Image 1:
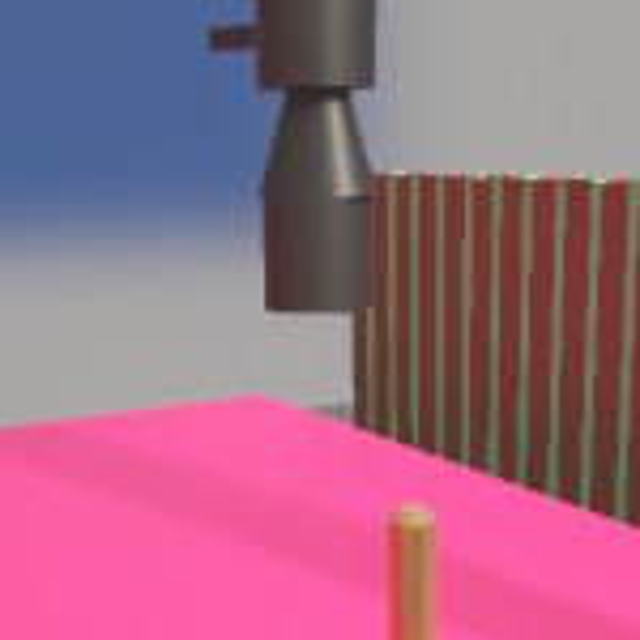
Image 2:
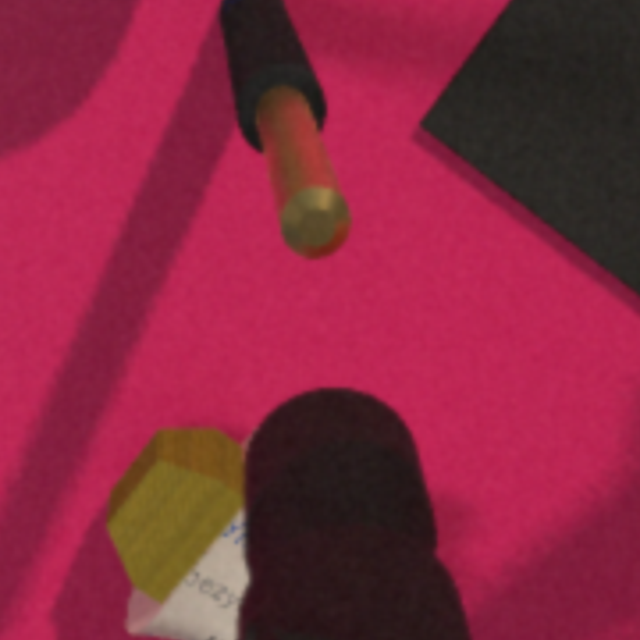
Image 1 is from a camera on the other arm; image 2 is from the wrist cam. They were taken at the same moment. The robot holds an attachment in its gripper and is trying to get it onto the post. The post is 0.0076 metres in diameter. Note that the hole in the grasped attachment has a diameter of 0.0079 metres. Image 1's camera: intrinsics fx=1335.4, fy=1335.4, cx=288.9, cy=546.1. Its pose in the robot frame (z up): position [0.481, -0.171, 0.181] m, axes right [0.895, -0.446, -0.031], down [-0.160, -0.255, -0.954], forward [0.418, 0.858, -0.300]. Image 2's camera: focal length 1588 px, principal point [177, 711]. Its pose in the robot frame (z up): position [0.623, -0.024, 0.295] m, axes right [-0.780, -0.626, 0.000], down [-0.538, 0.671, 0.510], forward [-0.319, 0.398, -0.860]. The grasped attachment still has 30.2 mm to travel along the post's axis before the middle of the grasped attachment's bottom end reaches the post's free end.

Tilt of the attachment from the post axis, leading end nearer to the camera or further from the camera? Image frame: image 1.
Nearer
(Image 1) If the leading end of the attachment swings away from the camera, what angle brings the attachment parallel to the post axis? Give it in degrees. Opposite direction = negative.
2
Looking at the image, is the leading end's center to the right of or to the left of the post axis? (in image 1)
Left
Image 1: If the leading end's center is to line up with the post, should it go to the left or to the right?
Right
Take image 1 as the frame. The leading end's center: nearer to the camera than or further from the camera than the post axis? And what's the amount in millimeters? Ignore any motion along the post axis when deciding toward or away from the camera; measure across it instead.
Further, 5.9 mm
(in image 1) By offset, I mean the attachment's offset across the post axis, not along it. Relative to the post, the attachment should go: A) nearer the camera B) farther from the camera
A
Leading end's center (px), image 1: [318, 309]
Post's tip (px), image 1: [412, 508]
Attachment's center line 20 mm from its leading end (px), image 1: [317, 173]
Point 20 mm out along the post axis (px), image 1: [412, 380]
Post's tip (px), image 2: [317, 227]
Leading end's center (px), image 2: [330, 470]
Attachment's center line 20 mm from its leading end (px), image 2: [341, 561]
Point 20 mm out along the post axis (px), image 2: [332, 279]
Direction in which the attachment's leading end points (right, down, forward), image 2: [0.04, -0.51, 0.86]
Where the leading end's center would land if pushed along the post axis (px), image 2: [308, 367]
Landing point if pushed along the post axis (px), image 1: [323, 499]
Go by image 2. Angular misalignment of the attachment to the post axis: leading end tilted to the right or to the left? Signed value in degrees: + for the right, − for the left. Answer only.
2
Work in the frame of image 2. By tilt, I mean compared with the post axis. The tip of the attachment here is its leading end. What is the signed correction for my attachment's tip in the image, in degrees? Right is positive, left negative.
-2°
